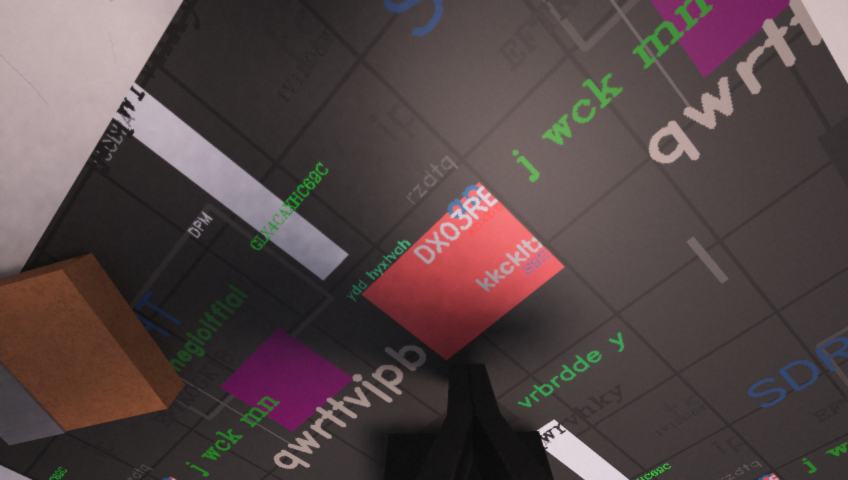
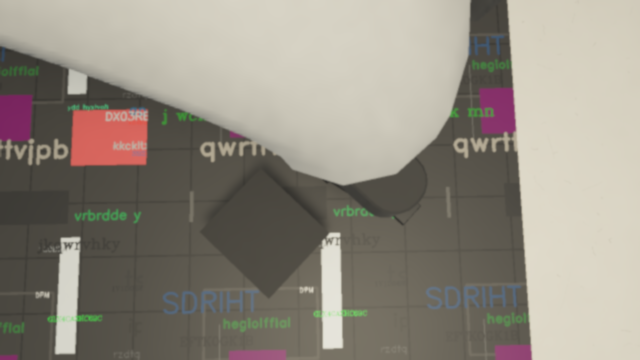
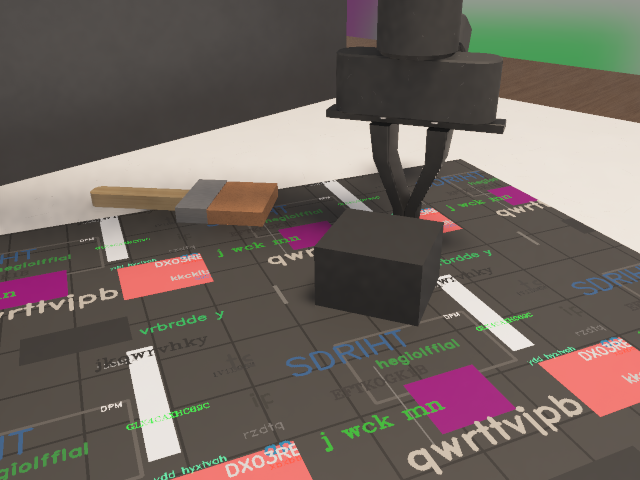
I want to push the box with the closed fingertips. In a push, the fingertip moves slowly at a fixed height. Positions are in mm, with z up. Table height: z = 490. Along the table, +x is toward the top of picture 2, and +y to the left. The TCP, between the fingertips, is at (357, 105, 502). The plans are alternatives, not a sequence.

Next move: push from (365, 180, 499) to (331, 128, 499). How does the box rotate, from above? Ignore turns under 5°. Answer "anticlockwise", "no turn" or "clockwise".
clockwise

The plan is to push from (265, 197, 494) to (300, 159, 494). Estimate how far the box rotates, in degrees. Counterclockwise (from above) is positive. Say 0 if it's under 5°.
0

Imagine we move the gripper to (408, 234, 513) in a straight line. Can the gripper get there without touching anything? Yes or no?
Yes

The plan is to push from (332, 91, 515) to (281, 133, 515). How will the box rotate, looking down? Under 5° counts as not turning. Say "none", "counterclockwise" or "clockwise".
clockwise

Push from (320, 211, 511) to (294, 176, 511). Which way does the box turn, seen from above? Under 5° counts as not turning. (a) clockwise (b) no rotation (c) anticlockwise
c

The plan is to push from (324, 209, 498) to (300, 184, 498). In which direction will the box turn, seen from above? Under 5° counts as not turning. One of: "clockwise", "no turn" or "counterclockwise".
counterclockwise

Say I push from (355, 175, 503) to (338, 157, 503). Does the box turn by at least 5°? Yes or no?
Yes

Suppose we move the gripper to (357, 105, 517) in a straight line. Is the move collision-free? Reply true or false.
true

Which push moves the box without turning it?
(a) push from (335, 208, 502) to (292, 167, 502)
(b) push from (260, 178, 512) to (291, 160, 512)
(b)

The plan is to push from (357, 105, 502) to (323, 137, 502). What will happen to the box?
It slides along with almost no turn.

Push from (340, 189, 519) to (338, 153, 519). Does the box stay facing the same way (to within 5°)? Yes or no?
No

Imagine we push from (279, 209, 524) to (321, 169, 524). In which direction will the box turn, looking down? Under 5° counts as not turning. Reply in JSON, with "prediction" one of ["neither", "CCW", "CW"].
{"prediction": "CW"}
